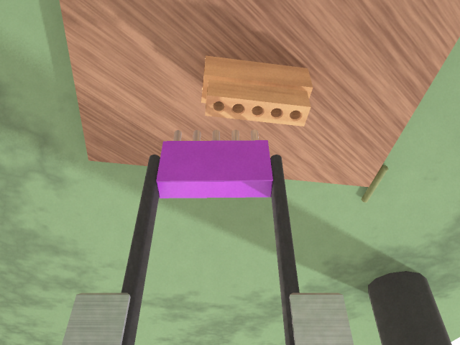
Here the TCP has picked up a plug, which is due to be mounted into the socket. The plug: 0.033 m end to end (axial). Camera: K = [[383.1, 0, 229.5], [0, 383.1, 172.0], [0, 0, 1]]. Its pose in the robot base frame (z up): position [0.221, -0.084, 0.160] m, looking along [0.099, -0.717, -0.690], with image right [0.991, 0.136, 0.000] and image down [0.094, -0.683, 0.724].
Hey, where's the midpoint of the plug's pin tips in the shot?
x=216, y=132
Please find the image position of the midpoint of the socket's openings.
x=257, y=111
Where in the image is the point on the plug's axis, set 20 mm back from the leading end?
x=215, y=165
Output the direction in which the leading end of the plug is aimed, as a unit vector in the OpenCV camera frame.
[-0.01, -0.70, 0.71]
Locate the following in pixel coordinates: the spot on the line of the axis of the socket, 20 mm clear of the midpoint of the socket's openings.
x=260, y=144
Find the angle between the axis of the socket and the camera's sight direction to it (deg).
37.5°
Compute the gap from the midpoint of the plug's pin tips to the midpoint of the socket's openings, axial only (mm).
3.5 mm
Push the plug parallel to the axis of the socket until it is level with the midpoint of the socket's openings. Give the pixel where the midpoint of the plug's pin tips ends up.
x=216, y=127
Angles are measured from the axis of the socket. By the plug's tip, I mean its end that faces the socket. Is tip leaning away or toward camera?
away
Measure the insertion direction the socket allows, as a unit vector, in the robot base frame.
[0.00, 0.00, -1.00]
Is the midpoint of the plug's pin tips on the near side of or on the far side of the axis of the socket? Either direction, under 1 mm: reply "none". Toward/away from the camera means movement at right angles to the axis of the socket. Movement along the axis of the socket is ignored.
far side
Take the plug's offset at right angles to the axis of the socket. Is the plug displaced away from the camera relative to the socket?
Yes
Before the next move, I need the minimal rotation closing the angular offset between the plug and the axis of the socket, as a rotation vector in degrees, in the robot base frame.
[2, 0, 0]
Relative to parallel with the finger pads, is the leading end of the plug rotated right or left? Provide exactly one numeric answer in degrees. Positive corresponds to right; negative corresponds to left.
-0.7
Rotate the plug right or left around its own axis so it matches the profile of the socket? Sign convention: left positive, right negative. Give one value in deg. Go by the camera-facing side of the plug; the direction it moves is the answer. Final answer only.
-7.8
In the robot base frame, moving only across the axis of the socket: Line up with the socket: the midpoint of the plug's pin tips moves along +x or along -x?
+x
